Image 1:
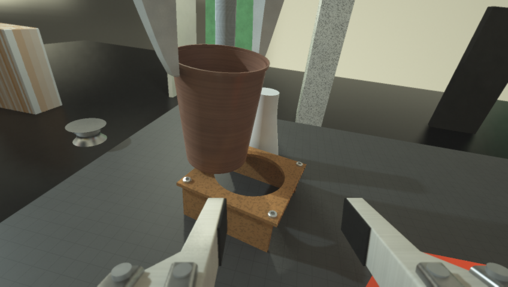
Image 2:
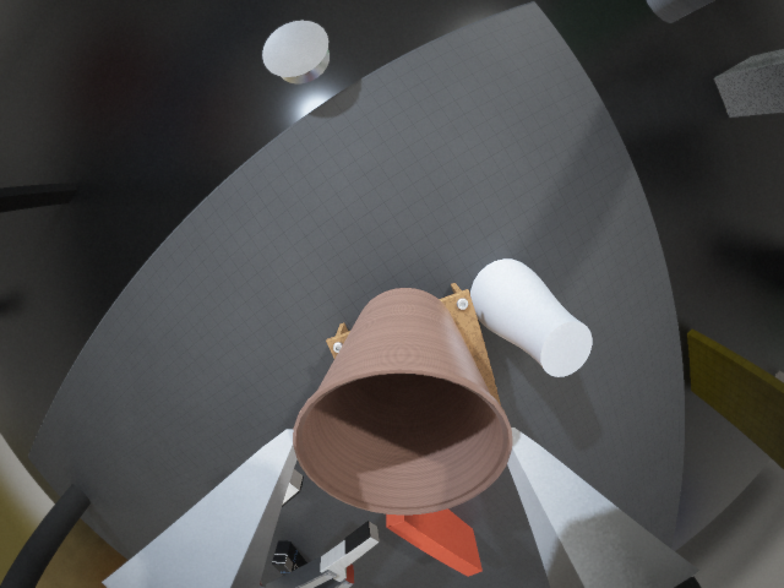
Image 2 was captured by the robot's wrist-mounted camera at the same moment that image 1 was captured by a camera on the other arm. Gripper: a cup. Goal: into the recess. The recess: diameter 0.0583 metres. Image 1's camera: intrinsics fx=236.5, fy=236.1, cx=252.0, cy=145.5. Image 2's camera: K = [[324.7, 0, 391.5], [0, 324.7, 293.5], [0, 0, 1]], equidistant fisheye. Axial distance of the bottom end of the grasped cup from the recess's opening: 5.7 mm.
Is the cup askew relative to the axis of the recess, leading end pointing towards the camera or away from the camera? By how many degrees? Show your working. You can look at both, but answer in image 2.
If it were straight, the cup would be seen about 23° from end-on
It's seen about 27° from end-on
Its rear end leans 27 - 23 = 4° away from the camera, so its leading end points towards the camera
Final answer: 4° towards

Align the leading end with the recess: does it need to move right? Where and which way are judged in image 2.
yes

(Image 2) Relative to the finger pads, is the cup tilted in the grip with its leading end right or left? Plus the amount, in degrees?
3° right

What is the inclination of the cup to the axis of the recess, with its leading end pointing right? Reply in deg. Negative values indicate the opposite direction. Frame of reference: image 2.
4

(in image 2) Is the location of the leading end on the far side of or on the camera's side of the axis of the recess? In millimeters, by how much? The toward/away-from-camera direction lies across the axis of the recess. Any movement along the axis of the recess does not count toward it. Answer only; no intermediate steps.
31.8 mm to the camera's side

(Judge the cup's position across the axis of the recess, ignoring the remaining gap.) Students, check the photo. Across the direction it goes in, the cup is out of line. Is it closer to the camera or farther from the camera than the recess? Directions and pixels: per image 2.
Closer

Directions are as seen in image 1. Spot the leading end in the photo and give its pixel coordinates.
[217, 154]

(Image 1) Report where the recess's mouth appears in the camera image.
[249, 172]

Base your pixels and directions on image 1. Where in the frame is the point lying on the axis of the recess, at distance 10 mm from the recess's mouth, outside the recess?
[250, 162]

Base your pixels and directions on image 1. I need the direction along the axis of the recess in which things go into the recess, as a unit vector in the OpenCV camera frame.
[-0.10, 0.87, 0.49]

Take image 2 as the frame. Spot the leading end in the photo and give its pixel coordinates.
[405, 334]

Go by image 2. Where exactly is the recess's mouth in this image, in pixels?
[422, 380]

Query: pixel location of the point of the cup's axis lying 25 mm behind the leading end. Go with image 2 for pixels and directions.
[404, 360]

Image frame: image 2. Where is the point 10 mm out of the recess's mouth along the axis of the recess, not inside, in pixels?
[423, 389]

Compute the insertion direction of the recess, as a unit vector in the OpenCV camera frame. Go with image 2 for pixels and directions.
[-0.01, -0.27, 0.96]

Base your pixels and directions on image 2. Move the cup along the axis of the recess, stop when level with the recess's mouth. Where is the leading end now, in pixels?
[405, 330]

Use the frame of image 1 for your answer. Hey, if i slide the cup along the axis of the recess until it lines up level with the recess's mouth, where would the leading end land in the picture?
[216, 159]
